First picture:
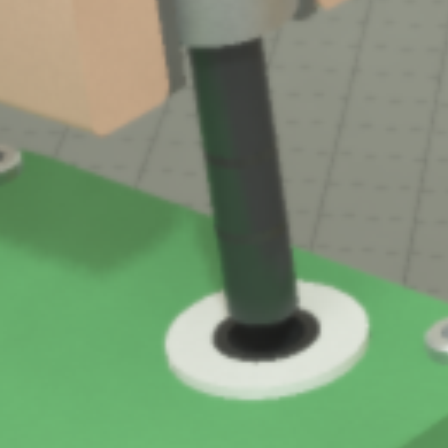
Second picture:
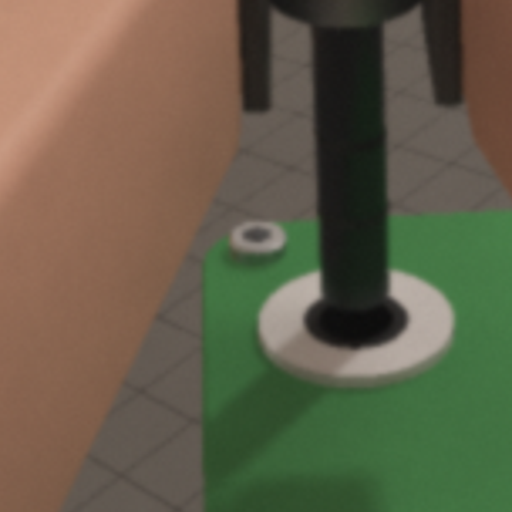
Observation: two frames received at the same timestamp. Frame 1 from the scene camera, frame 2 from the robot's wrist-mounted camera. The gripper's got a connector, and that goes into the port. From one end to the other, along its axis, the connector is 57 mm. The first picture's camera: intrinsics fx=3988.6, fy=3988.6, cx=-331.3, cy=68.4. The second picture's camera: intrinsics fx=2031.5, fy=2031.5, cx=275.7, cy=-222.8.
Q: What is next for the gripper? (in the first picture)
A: It's lined up and straight, so push it straight in.
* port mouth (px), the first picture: x=266, y=333
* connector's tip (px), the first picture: x=264, y=314
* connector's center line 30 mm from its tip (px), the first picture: x=220, y=10
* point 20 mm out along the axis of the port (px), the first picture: x=237, y=134
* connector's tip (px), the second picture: x=355, y=299
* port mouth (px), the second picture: x=356, y=319
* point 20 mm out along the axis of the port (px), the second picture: x=350, y=120
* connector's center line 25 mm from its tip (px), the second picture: x=347, y=48
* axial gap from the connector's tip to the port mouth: 2.0 mm
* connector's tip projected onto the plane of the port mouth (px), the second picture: x=356, y=318
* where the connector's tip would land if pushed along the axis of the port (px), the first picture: x=267, y=333
